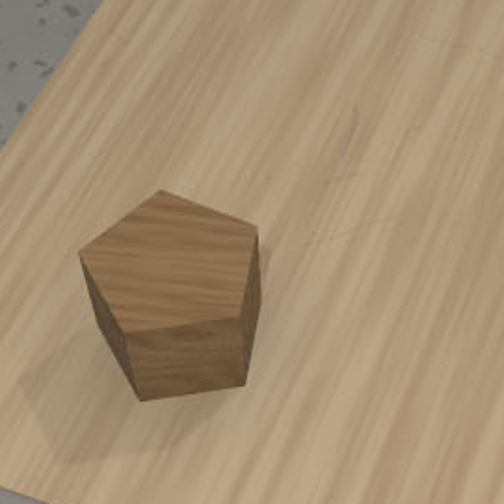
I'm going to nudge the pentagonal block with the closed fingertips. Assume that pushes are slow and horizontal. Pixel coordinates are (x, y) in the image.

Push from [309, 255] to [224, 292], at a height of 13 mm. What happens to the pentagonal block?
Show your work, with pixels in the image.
In the image, it goes mostly left.
The center of mass is at [177, 299]. Projected to the push's height, it's at [179, 311].
The push's line passes through the center of mass.
Pushing left, through the center of mass, slides it with almost no turn.
Answer: It slides along with almost no turn.
